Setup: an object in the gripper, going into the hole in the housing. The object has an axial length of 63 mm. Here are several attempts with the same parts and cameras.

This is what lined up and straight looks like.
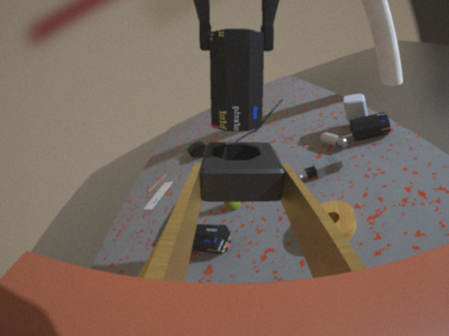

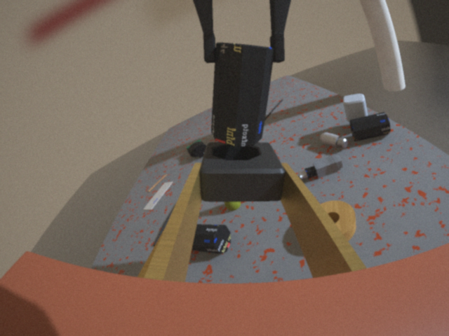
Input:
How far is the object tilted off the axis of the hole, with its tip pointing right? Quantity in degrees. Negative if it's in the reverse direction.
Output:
-5

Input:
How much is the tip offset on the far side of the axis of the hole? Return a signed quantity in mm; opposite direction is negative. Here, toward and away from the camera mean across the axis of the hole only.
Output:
0.1

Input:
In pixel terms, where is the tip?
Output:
(236, 136)

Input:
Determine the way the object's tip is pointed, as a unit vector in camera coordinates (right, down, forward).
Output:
[-0.07, 0.84, 0.54]

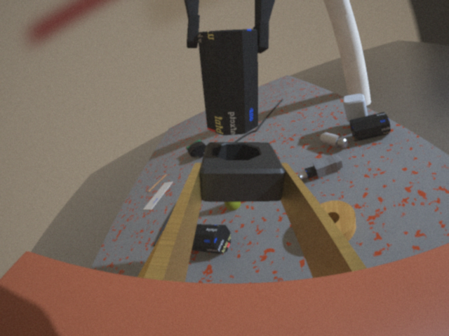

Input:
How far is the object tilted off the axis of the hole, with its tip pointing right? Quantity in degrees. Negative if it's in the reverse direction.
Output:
3

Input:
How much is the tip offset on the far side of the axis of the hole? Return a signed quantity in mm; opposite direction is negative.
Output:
-1.2

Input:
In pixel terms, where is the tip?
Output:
(232, 124)

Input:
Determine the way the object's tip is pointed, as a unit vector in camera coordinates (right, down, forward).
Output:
[0.06, 0.81, 0.59]

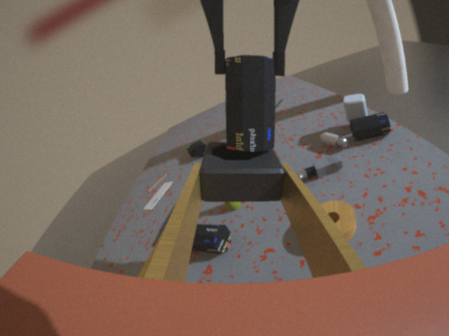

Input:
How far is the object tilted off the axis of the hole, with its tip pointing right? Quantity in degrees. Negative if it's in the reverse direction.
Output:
1

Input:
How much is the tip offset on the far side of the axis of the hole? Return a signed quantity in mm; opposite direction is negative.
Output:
3.2

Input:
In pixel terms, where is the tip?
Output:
(249, 146)

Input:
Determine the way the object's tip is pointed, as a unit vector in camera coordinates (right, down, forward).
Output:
[0.01, 0.95, 0.32]

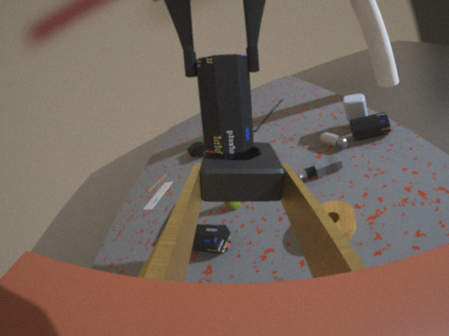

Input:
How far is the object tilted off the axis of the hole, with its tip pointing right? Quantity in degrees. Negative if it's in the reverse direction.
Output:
4

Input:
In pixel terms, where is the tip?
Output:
(228, 147)

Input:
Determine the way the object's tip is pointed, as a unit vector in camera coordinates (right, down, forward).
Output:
[0.08, 0.93, 0.37]

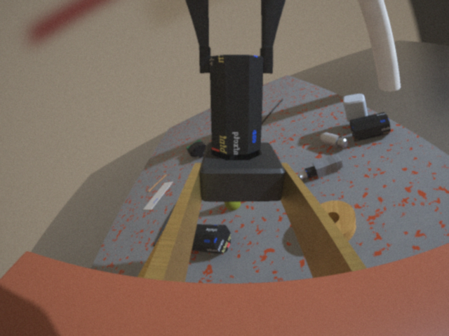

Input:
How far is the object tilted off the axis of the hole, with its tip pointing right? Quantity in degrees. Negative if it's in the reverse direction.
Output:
0

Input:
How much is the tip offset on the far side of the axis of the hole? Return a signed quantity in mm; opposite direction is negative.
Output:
0.0

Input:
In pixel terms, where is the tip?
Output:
(235, 146)

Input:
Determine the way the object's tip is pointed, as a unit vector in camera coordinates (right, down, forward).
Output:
[0.01, 0.91, 0.42]

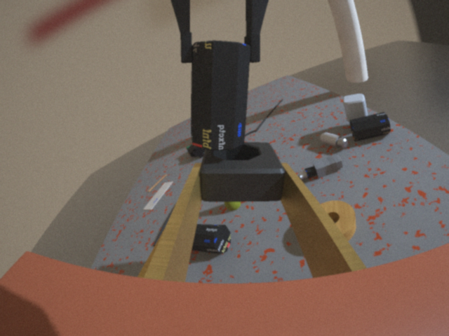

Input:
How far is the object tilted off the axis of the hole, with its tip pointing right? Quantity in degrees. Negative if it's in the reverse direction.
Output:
-3

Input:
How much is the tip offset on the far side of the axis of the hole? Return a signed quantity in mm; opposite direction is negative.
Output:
-9.7

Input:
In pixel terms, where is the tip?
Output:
(217, 141)

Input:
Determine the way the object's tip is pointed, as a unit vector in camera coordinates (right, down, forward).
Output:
[-0.04, 0.91, 0.42]

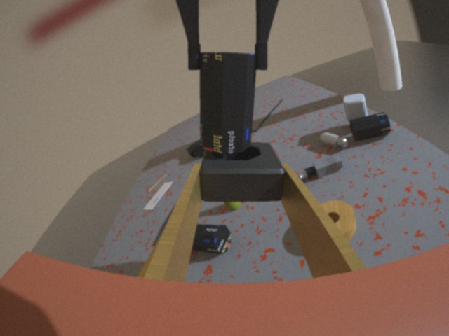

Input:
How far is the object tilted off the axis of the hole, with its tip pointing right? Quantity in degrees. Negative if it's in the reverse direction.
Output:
-2

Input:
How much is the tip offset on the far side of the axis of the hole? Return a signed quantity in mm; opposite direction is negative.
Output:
-0.4

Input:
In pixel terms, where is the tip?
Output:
(225, 144)

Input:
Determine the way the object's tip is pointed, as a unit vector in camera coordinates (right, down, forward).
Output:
[-0.03, 0.87, 0.49]
